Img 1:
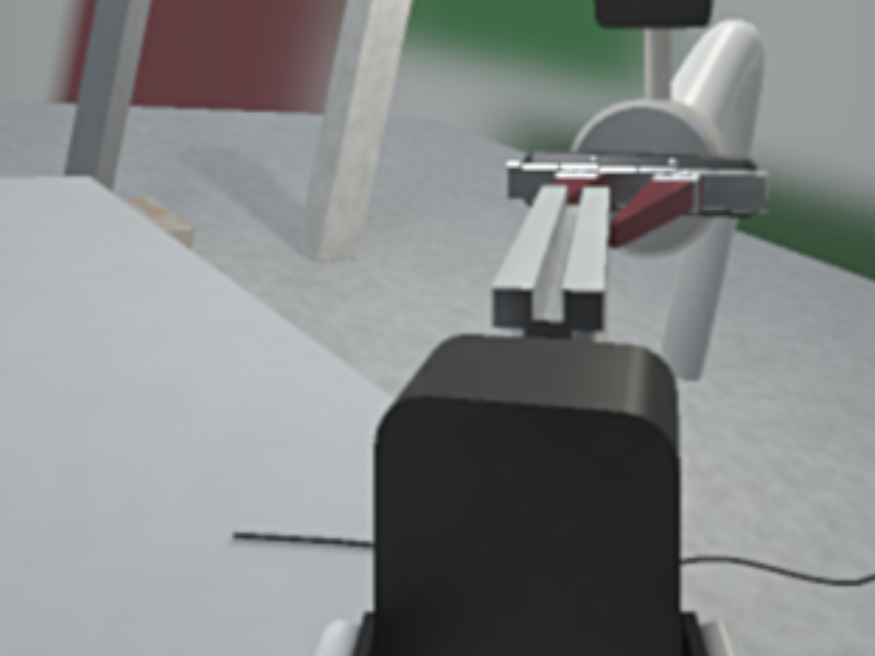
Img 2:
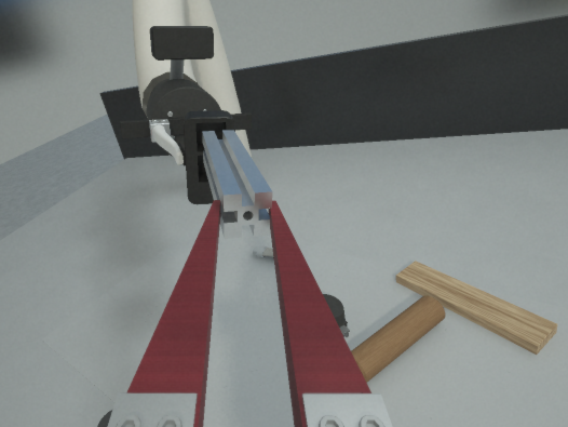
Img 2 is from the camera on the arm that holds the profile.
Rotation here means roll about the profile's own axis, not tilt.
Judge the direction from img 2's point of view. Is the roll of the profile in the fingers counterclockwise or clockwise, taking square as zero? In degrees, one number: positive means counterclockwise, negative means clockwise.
0
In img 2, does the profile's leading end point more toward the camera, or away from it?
away
